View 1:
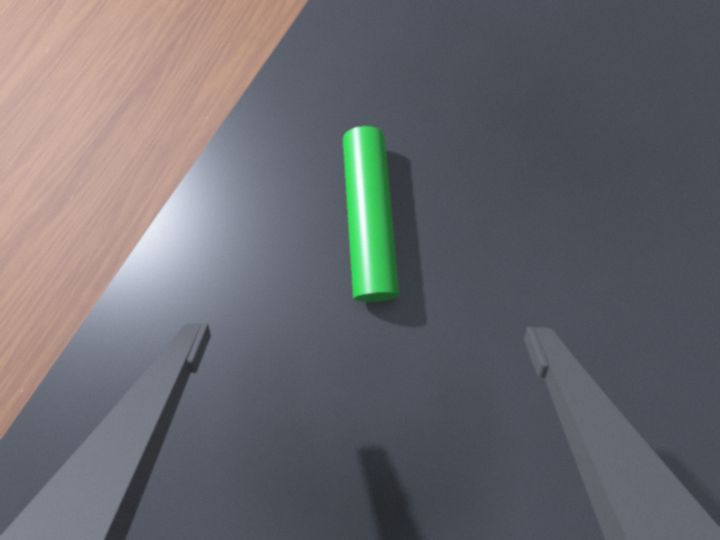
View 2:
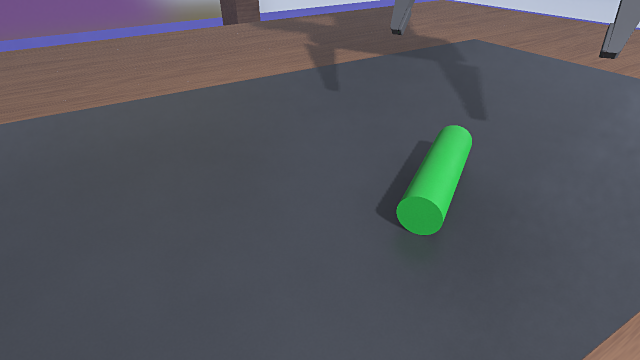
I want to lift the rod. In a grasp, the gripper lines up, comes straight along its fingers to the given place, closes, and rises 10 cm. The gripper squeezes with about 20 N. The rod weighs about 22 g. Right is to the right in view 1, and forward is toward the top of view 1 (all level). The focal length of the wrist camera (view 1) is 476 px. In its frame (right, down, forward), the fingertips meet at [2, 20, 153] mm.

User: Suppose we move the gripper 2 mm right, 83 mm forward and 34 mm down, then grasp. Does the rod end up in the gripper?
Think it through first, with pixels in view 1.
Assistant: Open fingertips: [254, 150] and [487, 151]
Their height above the table: 28 mm
Way in: clear.
Between the pads: nothing. They close 8 mm to the side of it.
Answer: No.

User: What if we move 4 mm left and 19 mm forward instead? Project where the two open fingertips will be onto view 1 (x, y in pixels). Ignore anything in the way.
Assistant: [201, 271] and [506, 274]

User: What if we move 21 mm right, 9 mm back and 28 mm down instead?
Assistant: [288, 362] and [559, 365]

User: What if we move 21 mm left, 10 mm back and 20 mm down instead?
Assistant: [166, 363] and [449, 367]
